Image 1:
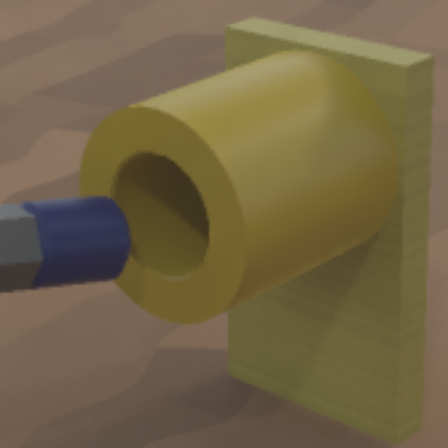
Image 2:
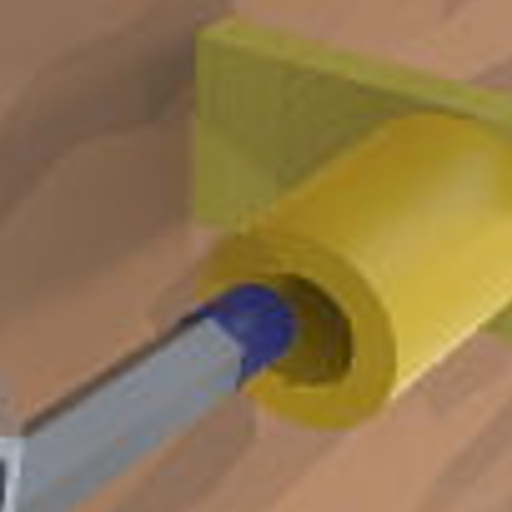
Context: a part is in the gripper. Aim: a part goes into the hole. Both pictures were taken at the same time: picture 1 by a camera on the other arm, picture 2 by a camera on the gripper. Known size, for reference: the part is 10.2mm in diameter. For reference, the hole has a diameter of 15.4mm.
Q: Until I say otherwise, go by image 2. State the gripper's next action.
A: Swing the part's tail end 17° away from the camera, pivoting on its leading end. Move the part 3.7 mm down in the image. Then guide it straight in.
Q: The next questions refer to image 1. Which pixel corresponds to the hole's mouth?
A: (158, 216)
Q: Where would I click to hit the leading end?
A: (112, 237)
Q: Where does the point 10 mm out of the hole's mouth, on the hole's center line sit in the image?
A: (99, 241)
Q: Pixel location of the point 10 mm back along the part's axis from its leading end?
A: (39, 244)
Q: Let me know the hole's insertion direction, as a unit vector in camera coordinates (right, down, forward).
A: [0.74, -0.24, 0.63]
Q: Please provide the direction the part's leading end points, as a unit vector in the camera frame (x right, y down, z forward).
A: [0.88, -0.04, 0.47]
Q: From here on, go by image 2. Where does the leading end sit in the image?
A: (255, 322)
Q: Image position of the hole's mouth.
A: (294, 331)
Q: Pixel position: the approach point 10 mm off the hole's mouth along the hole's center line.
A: (239, 374)
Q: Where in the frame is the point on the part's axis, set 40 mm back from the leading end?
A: (69, 450)
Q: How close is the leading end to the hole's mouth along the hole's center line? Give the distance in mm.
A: 4.6 mm
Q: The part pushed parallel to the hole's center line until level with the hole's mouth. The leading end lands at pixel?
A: (280, 303)
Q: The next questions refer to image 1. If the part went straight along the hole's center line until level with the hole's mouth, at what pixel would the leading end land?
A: (139, 225)
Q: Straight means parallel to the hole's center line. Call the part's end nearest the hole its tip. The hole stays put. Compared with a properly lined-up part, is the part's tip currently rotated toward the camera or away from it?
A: The tip is rotated 8° toward the camera.
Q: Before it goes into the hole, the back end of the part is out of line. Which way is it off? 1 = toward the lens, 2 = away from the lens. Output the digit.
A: 2
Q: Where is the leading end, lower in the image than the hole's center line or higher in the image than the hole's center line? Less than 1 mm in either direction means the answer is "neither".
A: neither
